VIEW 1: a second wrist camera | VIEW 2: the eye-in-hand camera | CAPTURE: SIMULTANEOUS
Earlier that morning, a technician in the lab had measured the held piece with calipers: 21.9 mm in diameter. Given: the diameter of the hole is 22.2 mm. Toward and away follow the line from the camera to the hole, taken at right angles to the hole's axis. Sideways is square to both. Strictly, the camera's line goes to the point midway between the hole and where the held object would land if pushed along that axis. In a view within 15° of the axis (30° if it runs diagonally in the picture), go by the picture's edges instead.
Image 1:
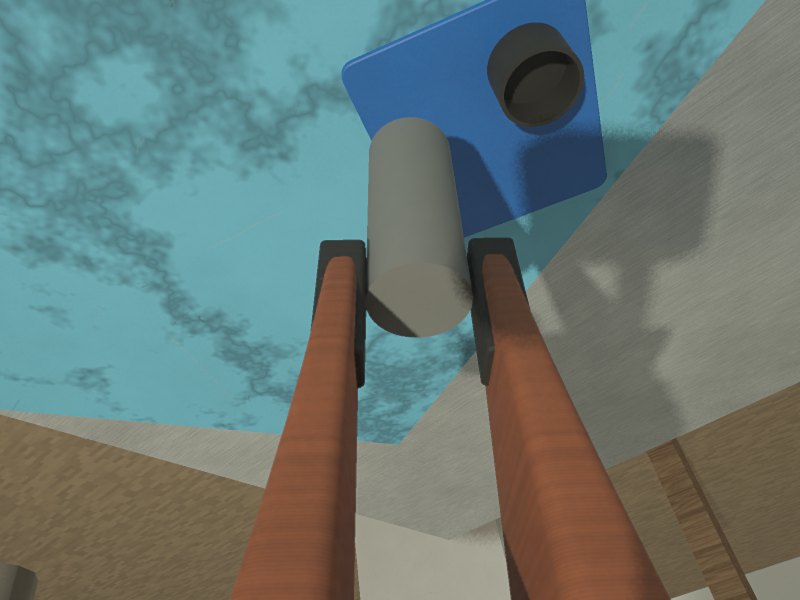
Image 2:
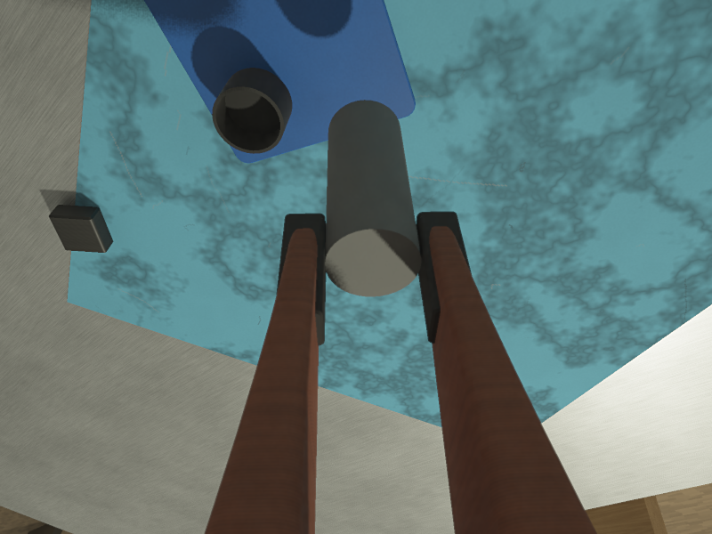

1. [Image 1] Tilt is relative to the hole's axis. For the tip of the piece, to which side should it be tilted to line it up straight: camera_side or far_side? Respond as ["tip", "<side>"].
["tip", "camera_side"]

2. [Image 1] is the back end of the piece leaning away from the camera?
no

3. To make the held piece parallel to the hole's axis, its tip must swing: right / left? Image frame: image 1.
Left
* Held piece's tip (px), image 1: (409, 154)
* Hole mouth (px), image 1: (541, 88)
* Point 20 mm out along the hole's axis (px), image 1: (564, 126)
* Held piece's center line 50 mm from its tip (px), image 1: (417, 283)
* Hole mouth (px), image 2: (248, 121)
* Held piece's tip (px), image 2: (364, 133)
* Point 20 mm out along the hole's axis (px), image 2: (232, 152)
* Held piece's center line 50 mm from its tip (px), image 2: (372, 248)
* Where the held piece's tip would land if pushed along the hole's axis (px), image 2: (368, 108)
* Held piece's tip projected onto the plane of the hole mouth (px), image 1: (400, 121)

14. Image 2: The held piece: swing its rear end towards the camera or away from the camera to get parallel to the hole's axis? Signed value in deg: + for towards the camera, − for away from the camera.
0
